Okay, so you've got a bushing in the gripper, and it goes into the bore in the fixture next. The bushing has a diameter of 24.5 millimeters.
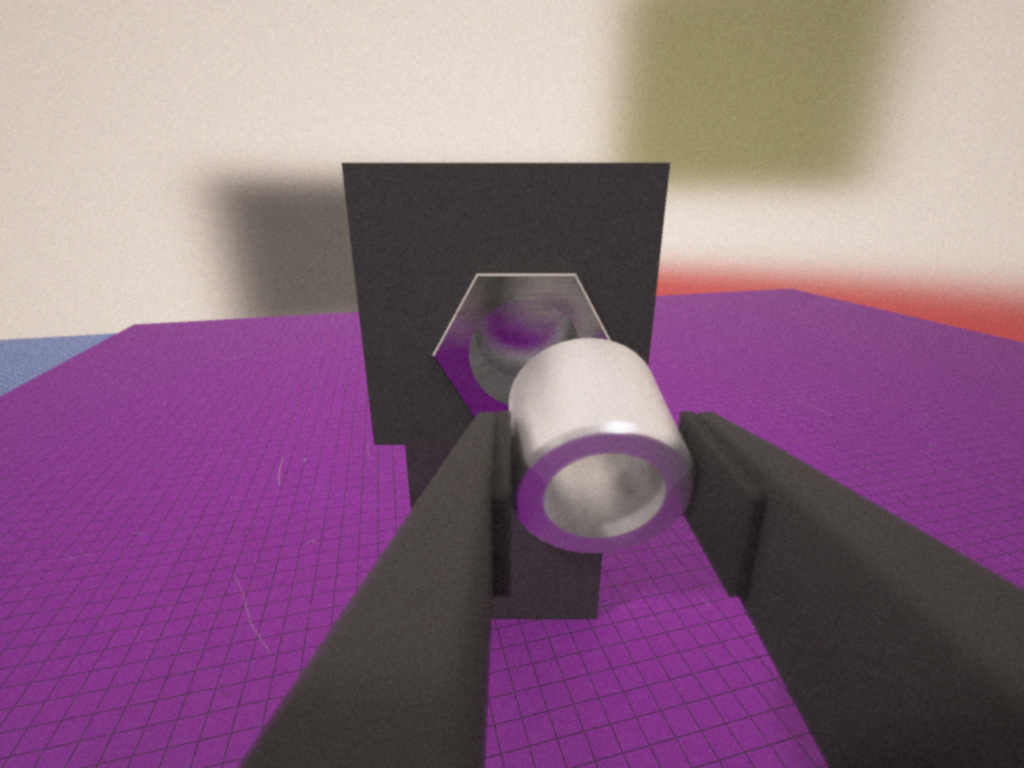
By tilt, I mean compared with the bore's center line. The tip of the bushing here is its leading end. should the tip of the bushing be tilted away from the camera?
yes
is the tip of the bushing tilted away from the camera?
no
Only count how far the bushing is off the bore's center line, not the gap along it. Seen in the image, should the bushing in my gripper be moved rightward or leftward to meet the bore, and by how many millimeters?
Leftward, 8.7 mm
